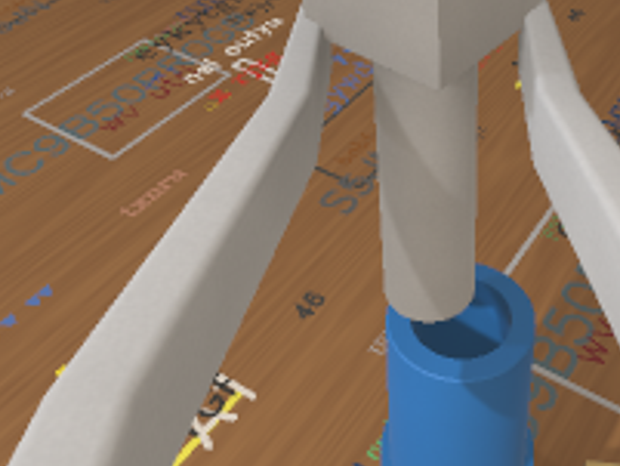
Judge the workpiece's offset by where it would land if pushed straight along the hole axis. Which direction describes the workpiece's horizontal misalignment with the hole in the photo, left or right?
Left
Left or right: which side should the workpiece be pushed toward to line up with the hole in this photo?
right
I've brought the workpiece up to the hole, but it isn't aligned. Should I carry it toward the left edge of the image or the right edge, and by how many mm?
The right edge, 6.4 mm
